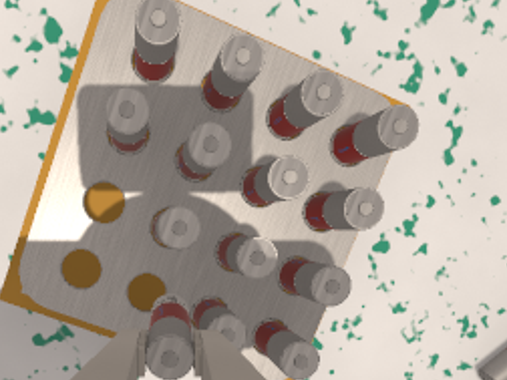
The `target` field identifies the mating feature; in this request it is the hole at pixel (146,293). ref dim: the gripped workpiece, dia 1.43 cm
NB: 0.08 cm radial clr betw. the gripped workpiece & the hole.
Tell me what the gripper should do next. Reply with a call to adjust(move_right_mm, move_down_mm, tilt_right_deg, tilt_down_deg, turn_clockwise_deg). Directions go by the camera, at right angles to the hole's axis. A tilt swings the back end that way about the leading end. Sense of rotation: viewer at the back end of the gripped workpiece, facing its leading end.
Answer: adjust(-8.7, -5.6, 4, -6, 0)
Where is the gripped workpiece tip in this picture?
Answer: (170, 311)
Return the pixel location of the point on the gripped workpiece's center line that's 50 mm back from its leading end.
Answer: (169, 358)
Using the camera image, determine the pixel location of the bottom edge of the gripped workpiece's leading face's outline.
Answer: (170, 328)
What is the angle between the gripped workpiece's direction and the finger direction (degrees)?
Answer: 0°
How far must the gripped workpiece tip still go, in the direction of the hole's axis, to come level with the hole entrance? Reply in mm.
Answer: Can't tell exactly when looking along the axis: probably 3 to 24 mm. A look from the side would help.
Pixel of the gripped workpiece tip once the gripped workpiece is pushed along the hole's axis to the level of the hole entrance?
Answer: (168, 306)
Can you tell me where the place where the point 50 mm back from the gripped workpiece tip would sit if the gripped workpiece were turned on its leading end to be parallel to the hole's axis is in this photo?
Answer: (183, 341)
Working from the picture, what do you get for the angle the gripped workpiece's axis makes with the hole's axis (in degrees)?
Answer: 7°
